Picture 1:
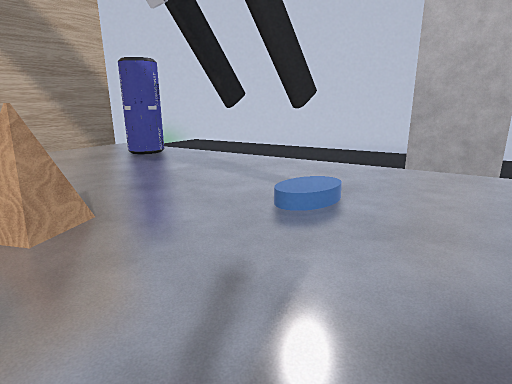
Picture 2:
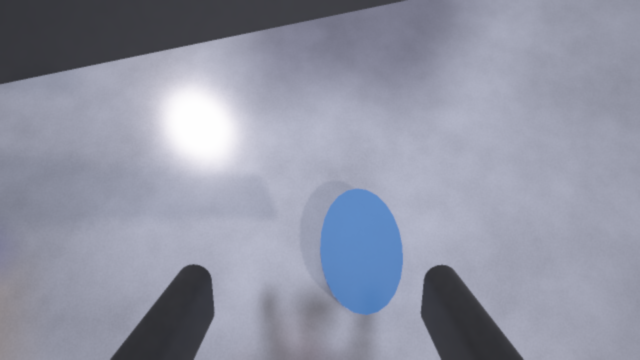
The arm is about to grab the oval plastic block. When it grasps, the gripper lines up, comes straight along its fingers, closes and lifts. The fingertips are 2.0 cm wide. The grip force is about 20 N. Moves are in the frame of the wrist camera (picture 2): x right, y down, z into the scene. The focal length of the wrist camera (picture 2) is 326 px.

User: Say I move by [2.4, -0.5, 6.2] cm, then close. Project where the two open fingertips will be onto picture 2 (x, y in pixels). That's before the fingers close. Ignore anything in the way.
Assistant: [304, 239] and [430, 240]

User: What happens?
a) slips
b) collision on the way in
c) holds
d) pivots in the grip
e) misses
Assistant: a
